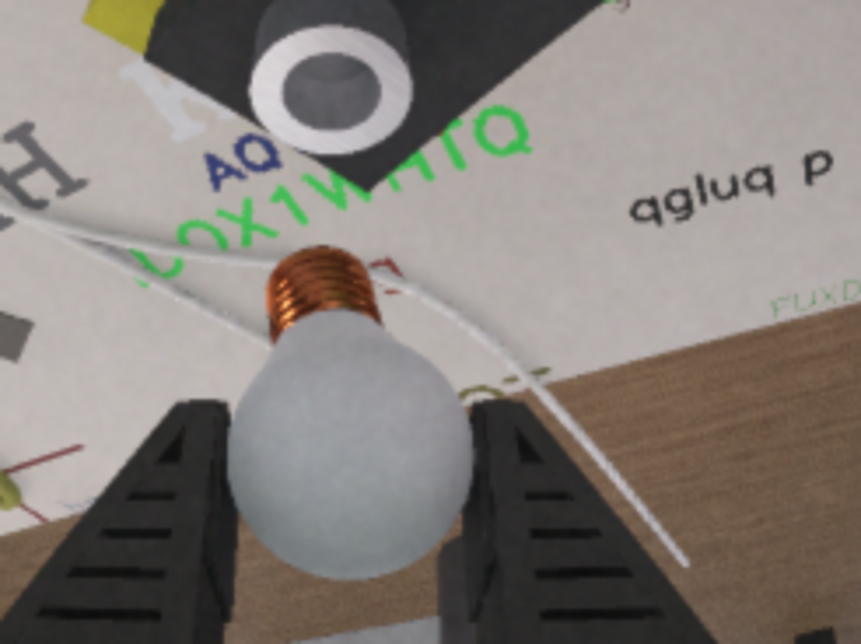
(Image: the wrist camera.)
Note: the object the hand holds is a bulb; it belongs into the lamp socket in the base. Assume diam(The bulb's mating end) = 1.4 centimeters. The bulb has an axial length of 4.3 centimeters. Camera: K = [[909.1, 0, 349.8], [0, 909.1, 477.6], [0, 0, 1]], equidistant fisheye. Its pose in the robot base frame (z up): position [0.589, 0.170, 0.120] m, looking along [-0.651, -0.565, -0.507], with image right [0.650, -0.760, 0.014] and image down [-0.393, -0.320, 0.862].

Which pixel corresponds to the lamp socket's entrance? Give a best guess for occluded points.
[331, 93]
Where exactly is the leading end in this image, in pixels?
[318, 287]
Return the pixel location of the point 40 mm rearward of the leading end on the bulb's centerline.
[364, 530]
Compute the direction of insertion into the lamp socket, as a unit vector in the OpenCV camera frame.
[-0.01, -0.86, 0.51]
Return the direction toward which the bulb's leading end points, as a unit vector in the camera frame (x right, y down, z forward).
[-0.14, -0.74, 0.66]
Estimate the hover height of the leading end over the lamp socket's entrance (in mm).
35.9 mm
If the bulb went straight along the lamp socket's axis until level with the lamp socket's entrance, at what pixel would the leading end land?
[320, 119]
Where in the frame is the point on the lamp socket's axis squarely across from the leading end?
[331, 259]
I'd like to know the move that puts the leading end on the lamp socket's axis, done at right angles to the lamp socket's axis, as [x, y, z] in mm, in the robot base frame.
[5.0, 2.0, 0.0]
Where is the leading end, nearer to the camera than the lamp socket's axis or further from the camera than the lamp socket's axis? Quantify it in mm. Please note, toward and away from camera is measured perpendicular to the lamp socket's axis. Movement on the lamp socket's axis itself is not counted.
further, 5.2 mm
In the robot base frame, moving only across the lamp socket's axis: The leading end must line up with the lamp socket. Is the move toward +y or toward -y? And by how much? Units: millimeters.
+y, 2.0 mm
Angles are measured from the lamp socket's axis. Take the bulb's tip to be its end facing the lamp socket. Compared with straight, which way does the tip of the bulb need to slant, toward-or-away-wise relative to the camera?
Toward the camera
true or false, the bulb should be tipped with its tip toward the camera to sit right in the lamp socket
true
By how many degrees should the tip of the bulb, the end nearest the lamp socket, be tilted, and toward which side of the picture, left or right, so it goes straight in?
7° to the right
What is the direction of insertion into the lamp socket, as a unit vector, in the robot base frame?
[0.00, 0.00, -1.00]
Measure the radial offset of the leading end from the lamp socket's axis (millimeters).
5.4 mm
